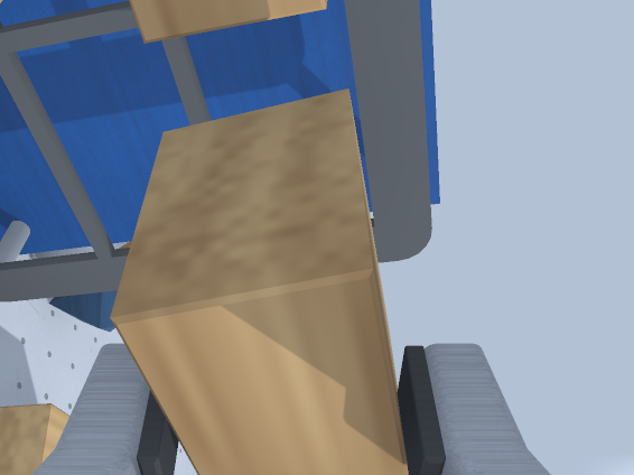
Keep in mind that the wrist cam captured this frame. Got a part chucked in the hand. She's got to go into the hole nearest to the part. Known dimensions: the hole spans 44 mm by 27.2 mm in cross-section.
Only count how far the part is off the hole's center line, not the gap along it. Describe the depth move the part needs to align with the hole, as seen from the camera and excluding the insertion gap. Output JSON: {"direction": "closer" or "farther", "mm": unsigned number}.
{"direction": "closer", "mm": 1}

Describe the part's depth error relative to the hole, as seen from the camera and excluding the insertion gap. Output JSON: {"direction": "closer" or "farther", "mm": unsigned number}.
{"direction": "farther", "mm": 1}

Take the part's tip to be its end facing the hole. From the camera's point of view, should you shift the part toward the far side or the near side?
The near side

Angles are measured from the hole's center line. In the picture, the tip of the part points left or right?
left

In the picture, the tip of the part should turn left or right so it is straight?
right

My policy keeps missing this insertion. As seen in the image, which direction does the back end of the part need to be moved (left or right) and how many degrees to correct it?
Left, 4 degrees

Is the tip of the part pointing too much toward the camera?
No

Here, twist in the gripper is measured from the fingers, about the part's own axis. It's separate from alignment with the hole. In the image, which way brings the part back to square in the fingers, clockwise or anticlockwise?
clockwise

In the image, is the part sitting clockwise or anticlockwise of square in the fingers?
anticlockwise

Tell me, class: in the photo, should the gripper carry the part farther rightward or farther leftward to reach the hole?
It should carry it farther leftward.
